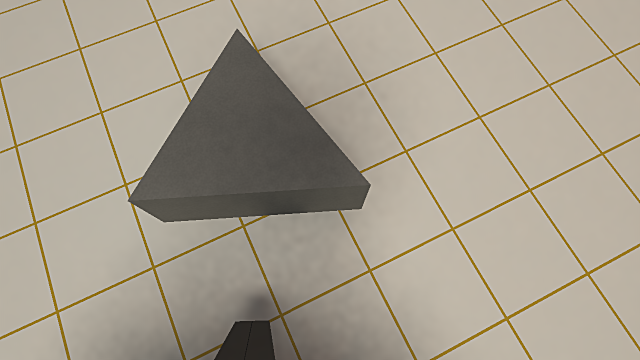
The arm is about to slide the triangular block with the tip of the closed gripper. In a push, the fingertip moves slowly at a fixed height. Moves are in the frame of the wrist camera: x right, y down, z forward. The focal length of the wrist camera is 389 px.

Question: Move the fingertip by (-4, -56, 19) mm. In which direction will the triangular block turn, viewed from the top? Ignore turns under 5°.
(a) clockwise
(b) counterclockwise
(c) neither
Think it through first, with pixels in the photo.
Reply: The push goes from (254, 334) to (251, 155).
In the photo, it goes mostly up.
The center of mass is at (252, 150). Projected to the push's height, it's at (251, 146).
The push's line passes through the center of mass.
Pushing up, through the center of mass, slides it with almost no turn.
Answer: c
